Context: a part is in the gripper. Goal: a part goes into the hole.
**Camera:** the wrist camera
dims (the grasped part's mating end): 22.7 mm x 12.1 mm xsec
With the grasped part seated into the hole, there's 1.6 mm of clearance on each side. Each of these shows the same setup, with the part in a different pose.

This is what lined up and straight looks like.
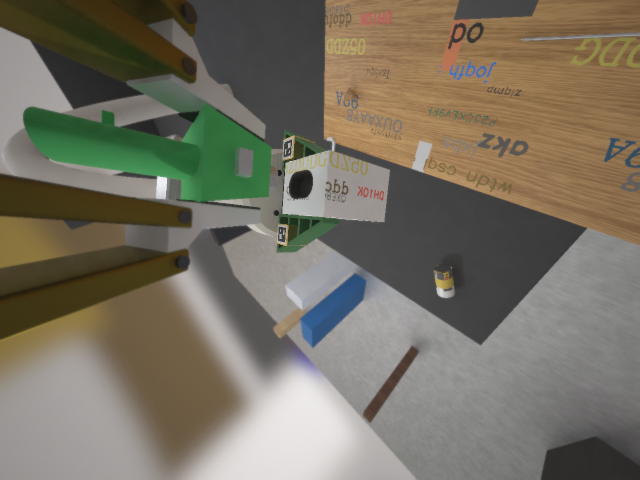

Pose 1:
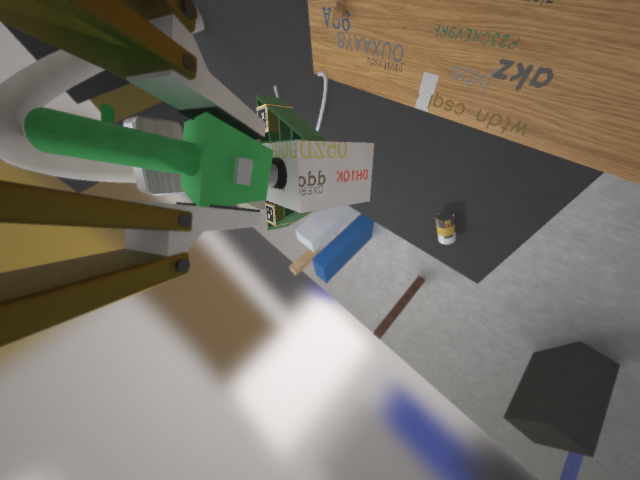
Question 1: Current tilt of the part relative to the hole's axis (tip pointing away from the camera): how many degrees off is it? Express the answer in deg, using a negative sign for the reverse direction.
1

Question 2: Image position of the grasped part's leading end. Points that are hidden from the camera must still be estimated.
(269, 174)

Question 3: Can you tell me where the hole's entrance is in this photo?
(275, 173)

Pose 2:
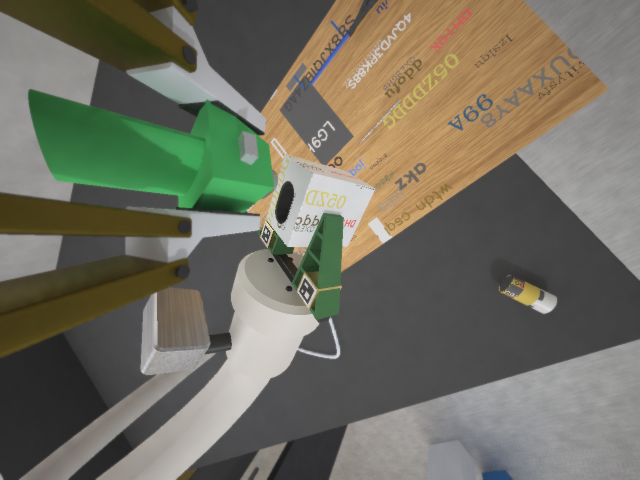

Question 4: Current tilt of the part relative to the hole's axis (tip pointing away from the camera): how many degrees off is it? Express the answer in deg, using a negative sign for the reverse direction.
2

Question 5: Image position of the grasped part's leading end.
(268, 185)

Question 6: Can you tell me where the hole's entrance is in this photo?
(284, 202)

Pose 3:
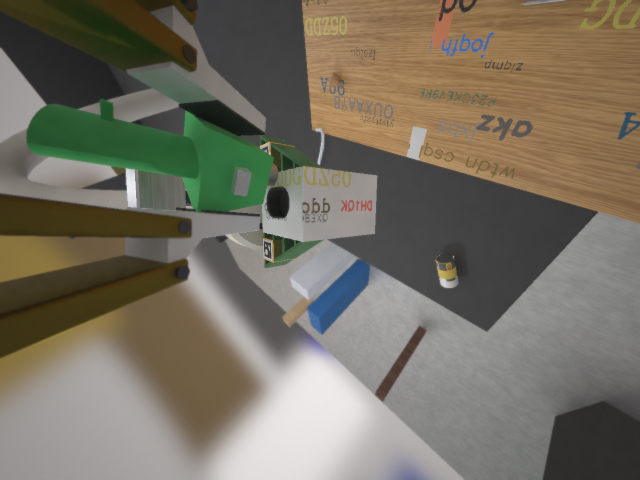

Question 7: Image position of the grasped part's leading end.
(269, 172)

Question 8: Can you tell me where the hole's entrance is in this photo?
(277, 202)

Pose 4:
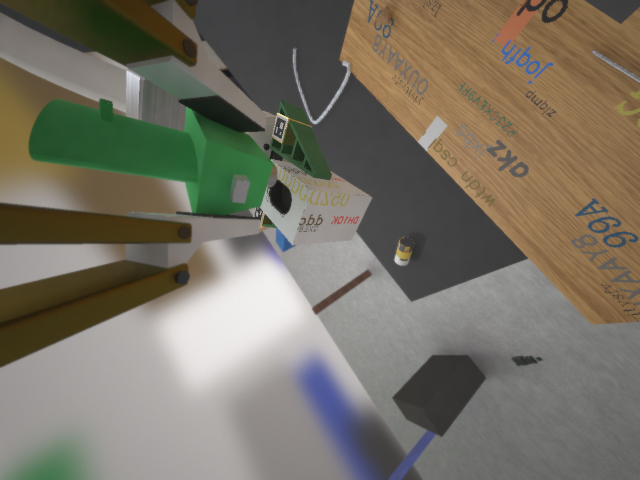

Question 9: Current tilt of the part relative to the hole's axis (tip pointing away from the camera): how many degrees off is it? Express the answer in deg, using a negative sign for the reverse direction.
-4

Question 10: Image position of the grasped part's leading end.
(269, 172)

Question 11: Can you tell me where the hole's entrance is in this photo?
(279, 196)

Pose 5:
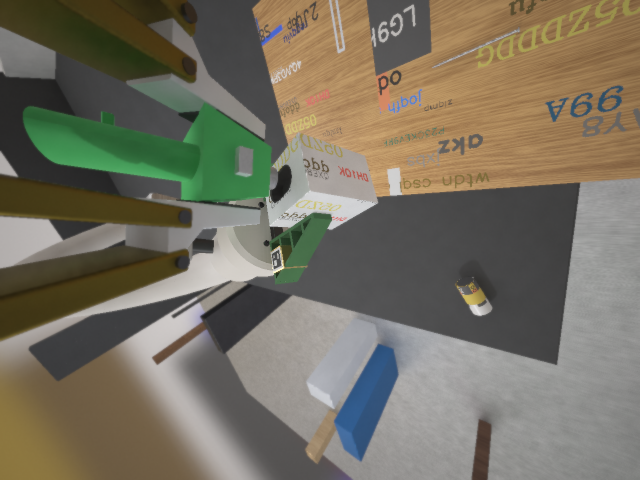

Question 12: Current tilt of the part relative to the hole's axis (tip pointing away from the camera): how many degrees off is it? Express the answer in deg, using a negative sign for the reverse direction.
0

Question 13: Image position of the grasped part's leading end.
(269, 179)

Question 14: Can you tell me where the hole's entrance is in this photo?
(280, 184)

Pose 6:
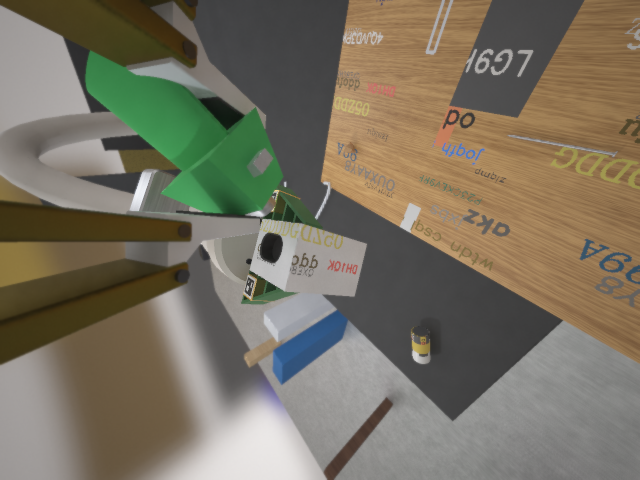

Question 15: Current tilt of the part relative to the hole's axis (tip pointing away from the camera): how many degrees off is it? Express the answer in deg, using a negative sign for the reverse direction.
1

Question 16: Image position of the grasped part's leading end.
(262, 210)

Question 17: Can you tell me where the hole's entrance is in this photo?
(270, 247)

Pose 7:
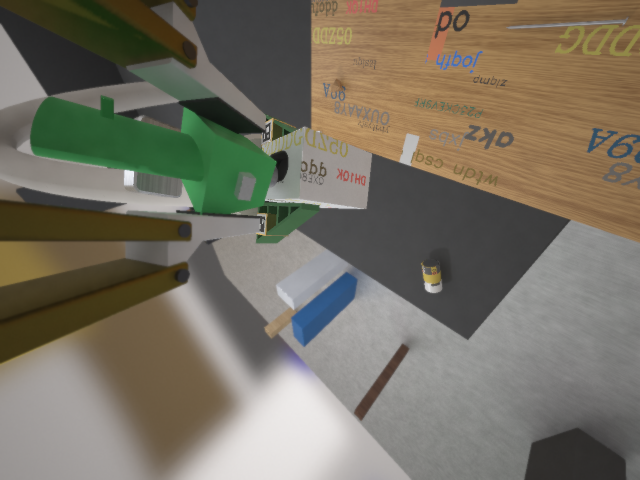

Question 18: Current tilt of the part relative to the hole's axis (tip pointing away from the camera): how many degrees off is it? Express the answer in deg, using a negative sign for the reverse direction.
2

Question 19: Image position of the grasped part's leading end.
(268, 173)

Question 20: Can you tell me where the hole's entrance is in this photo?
(276, 167)
